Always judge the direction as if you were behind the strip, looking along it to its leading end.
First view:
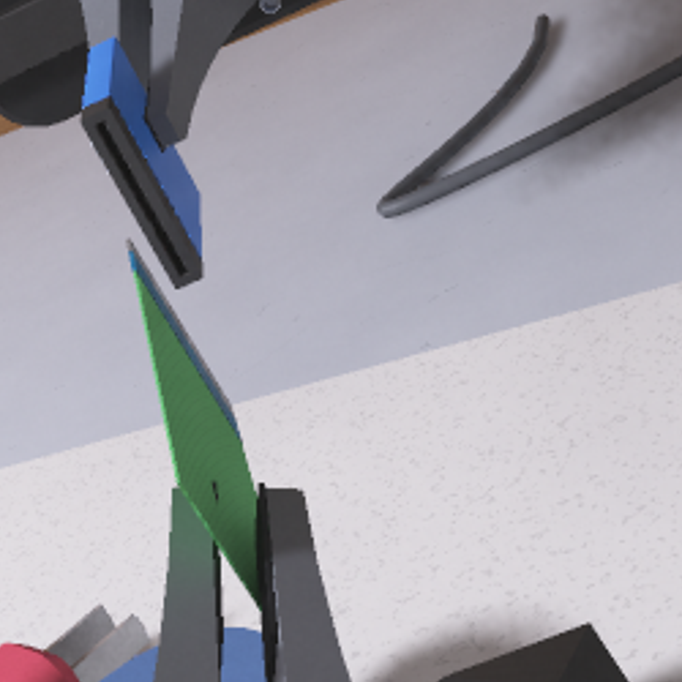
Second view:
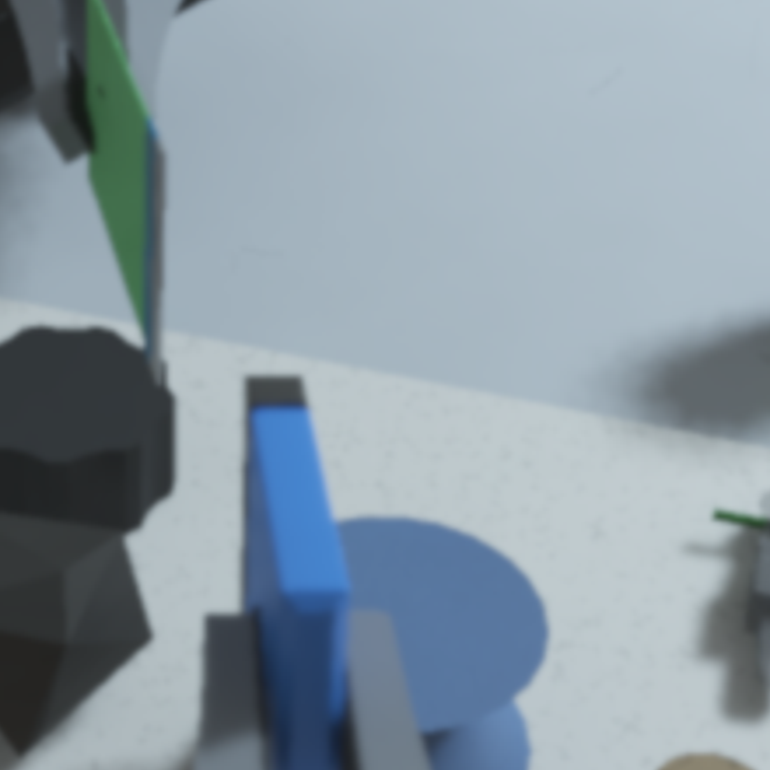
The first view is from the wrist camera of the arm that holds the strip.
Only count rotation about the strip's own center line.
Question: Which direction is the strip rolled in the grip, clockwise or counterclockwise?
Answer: counterclockwise
